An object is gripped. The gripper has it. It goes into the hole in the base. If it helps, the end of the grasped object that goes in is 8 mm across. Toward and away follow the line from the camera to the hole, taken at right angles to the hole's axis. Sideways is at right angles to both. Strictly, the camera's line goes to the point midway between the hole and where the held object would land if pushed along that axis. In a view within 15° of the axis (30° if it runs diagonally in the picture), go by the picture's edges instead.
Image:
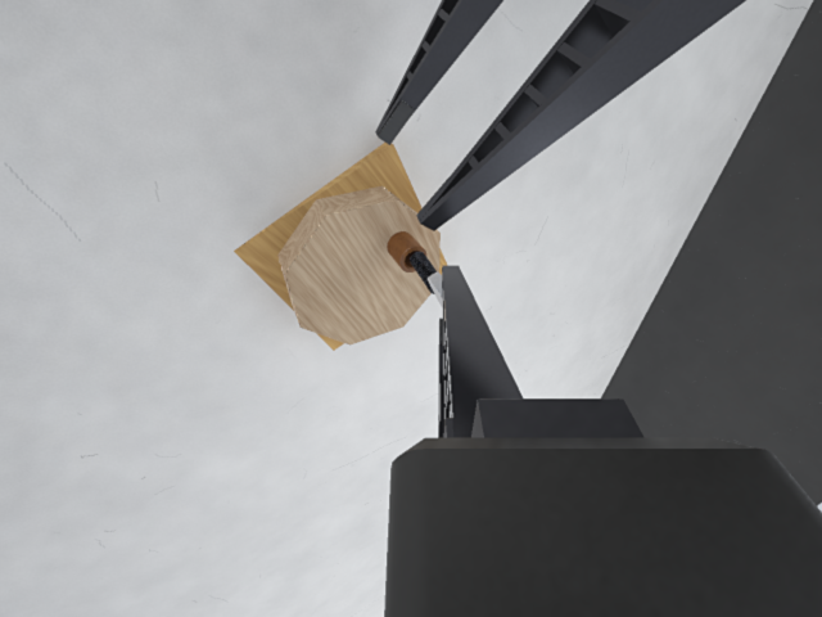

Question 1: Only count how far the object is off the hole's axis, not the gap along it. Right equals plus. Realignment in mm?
-1.8 mm
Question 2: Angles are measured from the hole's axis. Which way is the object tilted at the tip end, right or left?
Right
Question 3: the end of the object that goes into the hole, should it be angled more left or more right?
left
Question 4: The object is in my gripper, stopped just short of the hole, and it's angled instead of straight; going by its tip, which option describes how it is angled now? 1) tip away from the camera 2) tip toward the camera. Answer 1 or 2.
2
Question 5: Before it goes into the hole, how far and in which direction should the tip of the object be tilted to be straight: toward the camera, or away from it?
7° away from the camera
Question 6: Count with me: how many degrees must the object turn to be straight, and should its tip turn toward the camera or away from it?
7 degrees, away from the camera.
